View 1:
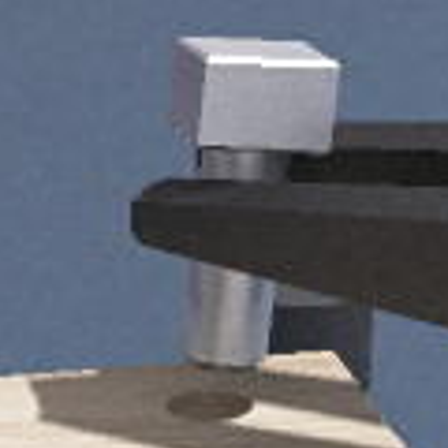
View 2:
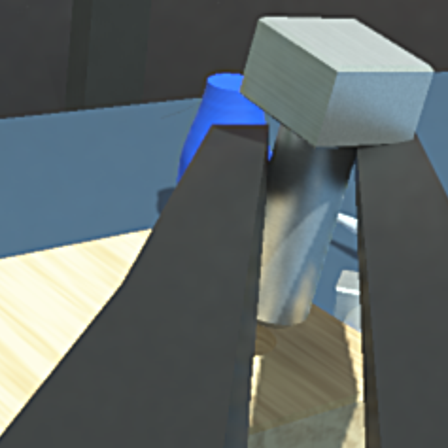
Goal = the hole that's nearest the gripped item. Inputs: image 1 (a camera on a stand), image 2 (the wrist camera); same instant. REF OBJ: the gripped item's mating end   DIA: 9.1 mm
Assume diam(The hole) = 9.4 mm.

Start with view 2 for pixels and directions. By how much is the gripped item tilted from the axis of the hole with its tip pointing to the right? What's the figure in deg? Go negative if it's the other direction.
-9
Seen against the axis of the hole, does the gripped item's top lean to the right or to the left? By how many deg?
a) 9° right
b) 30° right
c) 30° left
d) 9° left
a
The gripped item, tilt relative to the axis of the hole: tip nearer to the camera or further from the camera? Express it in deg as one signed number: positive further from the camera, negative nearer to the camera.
1
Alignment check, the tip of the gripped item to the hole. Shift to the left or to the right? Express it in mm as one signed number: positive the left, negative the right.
3.2
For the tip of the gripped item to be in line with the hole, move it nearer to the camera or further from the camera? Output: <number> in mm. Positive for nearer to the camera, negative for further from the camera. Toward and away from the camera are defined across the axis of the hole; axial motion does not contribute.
0.2
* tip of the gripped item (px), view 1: (222,366)
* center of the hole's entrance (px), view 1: (209,406)
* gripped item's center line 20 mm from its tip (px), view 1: (242,180)
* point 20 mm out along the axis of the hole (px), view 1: (213,225)
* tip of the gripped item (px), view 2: (266,313)
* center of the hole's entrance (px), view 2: (236,338)
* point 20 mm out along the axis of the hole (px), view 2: (253,174)
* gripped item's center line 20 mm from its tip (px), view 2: (313,155)
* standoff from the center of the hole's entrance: 3.4 mm
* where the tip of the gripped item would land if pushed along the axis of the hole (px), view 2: (263,340)
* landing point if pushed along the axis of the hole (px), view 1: (221,396)
